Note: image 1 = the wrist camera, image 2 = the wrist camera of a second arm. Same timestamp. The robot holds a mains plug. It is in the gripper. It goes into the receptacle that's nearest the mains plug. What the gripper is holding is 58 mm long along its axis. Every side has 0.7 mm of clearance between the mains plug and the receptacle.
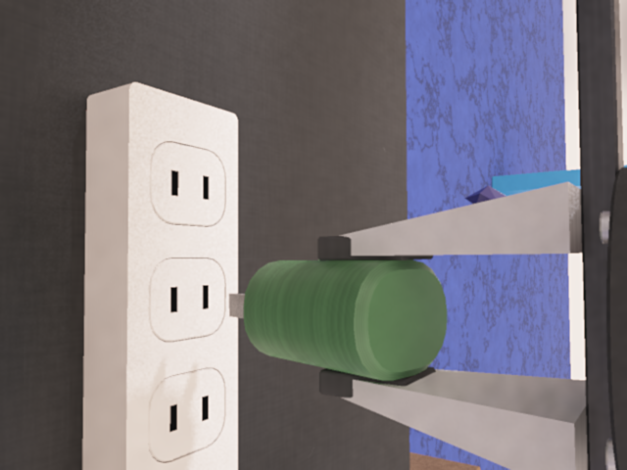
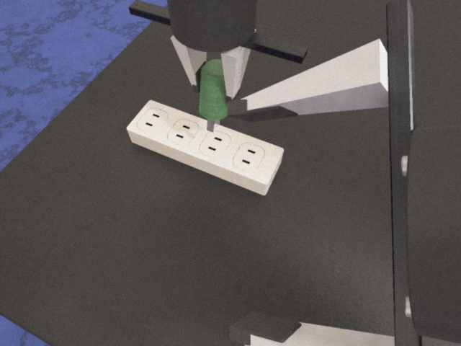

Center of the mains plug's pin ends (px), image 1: (249, 303)
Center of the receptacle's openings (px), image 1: (190, 298)
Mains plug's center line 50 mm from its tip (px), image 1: (381, 316)
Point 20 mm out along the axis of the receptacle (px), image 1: (239, 300)
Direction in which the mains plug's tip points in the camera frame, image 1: [-0.66, 0.03, 0.75]
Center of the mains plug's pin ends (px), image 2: (213, 127)
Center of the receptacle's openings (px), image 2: (215, 143)
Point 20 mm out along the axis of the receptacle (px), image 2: (214, 130)
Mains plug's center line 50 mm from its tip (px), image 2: (218, 76)
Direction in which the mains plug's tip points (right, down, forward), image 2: [-0.11, 0.72, 0.69]
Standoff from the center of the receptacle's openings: 23.7 mm
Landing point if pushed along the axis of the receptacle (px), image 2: (214, 143)
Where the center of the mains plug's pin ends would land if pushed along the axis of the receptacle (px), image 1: (191, 300)

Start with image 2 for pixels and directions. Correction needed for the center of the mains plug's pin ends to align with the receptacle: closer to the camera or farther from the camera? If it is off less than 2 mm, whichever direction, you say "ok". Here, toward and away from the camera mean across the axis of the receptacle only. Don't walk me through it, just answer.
ok

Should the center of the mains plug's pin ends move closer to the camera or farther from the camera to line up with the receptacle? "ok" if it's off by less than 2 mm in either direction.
ok

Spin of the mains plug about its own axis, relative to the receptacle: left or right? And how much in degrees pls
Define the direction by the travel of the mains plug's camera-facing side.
Right, 1°

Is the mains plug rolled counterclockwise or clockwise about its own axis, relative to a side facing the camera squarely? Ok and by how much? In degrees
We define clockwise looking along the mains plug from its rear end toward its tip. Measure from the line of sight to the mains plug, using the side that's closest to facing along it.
Clockwise, 23°

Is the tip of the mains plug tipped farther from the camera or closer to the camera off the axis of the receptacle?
Closer

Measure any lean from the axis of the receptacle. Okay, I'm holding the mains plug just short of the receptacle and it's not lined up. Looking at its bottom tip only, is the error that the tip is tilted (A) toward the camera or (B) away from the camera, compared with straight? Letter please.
A

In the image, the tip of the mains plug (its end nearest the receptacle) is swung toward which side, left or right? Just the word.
left

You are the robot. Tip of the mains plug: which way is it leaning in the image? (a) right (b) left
b

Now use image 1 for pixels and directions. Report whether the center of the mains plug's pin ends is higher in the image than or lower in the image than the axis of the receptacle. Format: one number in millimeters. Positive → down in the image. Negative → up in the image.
+0.5
